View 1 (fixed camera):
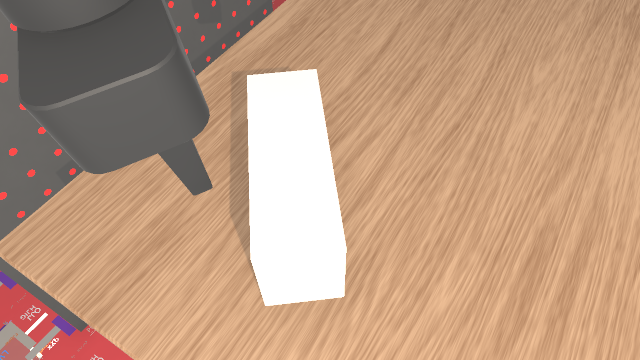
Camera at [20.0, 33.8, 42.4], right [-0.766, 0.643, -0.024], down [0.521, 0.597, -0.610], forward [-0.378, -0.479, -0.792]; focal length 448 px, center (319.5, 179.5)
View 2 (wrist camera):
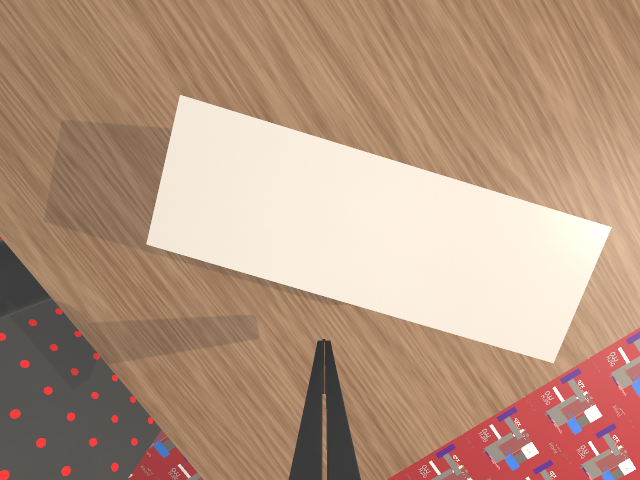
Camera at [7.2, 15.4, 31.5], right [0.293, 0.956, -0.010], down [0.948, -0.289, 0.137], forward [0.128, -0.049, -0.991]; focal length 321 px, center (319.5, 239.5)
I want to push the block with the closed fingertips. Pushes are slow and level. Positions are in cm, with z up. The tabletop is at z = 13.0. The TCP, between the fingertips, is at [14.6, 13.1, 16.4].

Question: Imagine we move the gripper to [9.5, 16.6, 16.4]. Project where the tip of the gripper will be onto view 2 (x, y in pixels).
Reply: [363, 235]

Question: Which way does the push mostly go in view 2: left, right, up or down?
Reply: up

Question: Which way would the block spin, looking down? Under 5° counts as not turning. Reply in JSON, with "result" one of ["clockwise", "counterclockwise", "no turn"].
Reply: {"result": "no turn"}
